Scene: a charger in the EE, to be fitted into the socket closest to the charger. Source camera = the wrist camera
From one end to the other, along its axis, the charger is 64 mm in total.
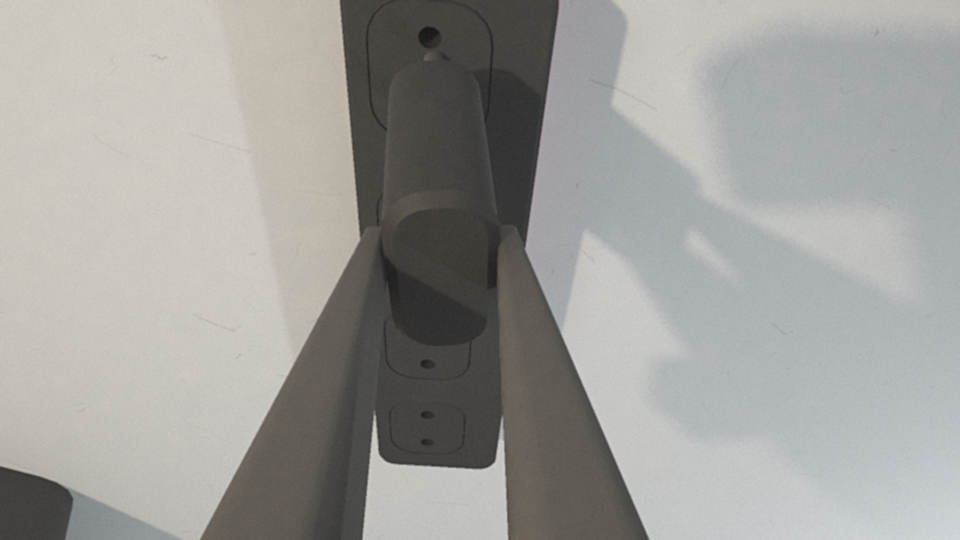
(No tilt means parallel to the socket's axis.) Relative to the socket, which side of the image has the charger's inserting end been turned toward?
Left
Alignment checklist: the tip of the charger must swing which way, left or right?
right
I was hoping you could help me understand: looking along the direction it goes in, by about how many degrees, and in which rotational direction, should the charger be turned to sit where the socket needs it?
3° clockwise
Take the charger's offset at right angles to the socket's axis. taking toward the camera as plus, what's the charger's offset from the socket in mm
-4.1 mm
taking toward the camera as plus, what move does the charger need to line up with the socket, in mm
+4.1 mm
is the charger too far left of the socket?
no
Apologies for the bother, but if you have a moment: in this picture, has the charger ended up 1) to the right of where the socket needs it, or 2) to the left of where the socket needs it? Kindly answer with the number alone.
1
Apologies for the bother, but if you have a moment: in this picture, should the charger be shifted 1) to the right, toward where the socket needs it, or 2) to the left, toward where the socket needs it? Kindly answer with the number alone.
2
